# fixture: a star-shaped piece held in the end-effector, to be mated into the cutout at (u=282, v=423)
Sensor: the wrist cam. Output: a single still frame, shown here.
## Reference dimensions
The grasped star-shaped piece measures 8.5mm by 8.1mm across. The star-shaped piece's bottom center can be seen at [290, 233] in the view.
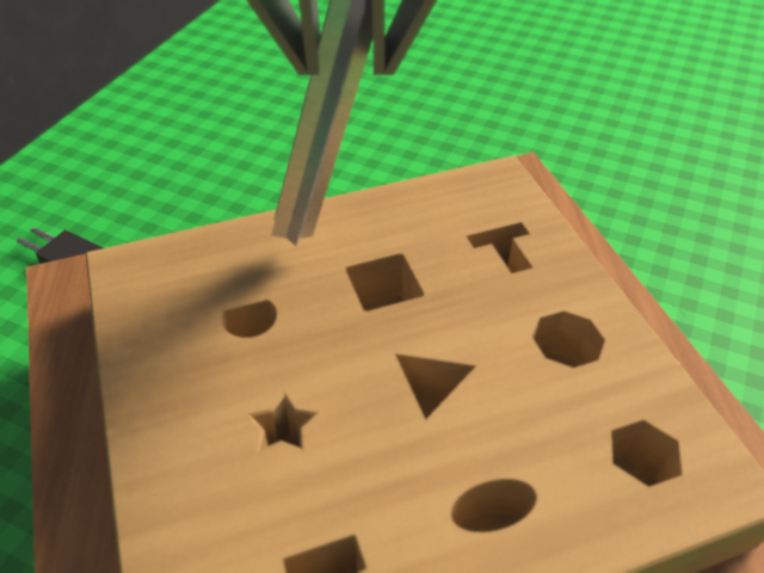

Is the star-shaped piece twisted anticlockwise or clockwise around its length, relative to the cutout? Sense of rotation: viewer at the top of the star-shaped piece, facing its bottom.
clockwise

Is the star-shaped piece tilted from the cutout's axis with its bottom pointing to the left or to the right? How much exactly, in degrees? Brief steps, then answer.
Bottom at [290, 233]
30 mm back along its center line: [328, 95]
If it were straight, that would be at [273, 99]
The difference has a component of 55.6 px to the right
At about 6.0 px/mm, that's 55.6 / 6.0 = 9.3 mm
Its top leans asin(9.3 / 30) = 18° that way, so its bottom points to the left
Answer: left, 18°

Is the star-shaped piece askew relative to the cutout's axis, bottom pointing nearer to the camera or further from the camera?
nearer

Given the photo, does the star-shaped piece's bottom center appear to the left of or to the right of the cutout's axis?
right

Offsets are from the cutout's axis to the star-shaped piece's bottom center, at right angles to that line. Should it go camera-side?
Yes.

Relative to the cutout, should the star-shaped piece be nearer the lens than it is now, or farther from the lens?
Nearer

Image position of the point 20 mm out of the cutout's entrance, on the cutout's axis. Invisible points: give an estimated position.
[268, 349]

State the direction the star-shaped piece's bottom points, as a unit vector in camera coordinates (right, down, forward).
[-0.29, 0.73, 0.62]

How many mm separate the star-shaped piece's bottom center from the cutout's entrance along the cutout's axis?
6.6 mm

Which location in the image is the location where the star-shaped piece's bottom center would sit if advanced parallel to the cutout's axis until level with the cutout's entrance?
[293, 256]
